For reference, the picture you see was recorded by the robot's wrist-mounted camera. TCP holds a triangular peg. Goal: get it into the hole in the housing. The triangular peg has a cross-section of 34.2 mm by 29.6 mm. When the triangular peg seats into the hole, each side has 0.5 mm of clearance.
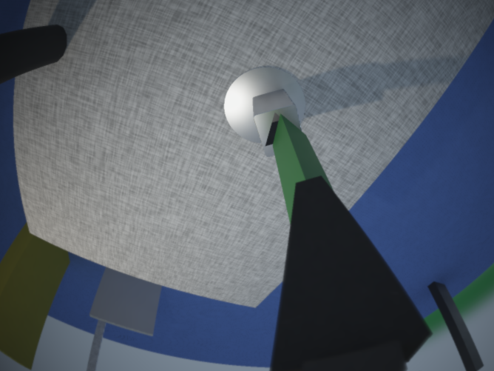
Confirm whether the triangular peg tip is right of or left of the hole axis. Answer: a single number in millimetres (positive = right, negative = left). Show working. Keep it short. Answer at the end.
Tip at (286,131), hole at (280,131)
Gap along the axis ≈ 0.7 mm
Pushed straight in, it lands at (286,130)
Its miss has a component of 5.8 px right
Scale that way ≈ 1.05 px/mm
Offset = 5.8 / 1.05 = 5.5 mm
Answer: 5.5

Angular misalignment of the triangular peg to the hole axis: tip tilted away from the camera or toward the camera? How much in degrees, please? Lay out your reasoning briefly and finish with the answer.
If it were straight, the triangular peg would be seen about 22° from end-on
It's seen about 26° from end-on
Its rear end leans 26 - 22 = 4° away from the camera, so its tip points toward the camera
Answer: toward, 4°

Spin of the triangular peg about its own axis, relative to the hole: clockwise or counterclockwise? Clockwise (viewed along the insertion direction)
counterclockwise

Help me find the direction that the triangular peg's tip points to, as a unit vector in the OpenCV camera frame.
[-0.13, -0.68, 0.72]

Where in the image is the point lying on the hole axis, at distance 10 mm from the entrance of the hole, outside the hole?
(281,135)
